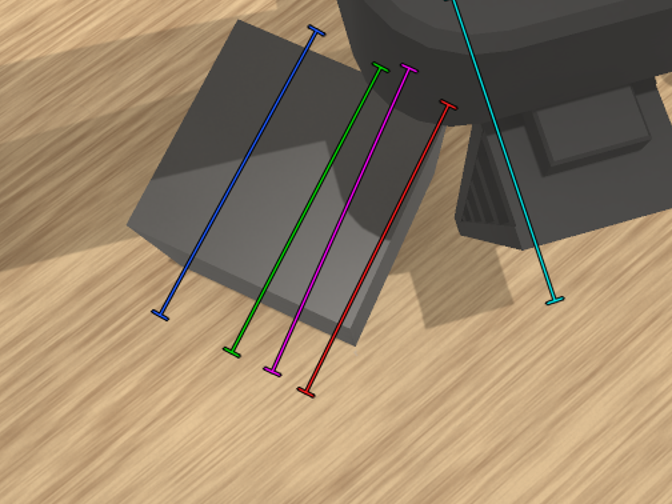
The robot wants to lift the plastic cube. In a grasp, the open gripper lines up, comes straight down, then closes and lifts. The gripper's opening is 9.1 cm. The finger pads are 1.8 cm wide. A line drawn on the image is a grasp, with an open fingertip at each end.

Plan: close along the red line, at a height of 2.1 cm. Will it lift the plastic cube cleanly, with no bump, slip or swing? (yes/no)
yes
